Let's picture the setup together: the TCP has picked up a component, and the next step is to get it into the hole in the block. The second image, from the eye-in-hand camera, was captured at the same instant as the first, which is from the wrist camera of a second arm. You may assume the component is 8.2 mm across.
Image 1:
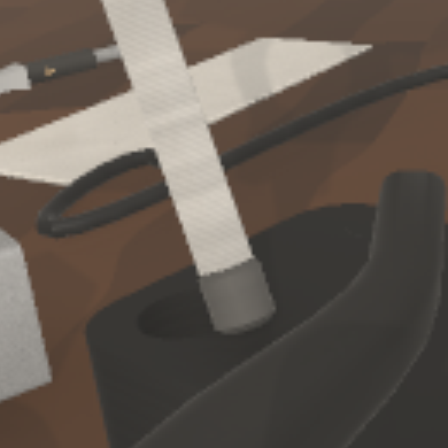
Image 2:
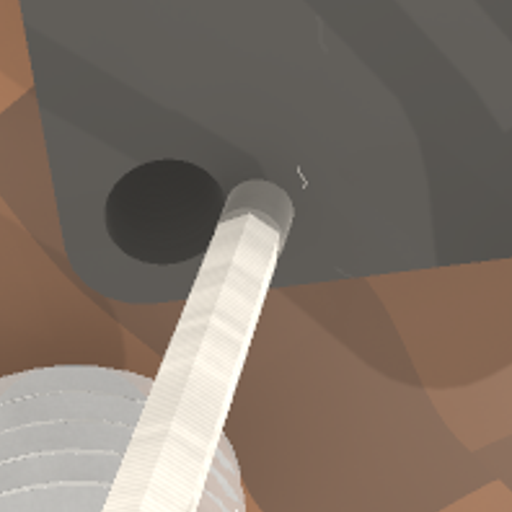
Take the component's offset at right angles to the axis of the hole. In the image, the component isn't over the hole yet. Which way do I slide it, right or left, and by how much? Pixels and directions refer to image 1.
Left, 7 mm

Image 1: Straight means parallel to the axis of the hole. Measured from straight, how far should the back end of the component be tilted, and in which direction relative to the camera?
16°, toward the camera

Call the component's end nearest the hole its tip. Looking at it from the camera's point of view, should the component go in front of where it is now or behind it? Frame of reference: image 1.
behind

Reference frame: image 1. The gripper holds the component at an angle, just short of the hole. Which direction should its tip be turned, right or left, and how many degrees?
Left, 10 degrees

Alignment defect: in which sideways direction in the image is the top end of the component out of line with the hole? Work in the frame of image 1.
Left

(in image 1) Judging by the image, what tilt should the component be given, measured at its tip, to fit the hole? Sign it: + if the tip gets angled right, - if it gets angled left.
-10°
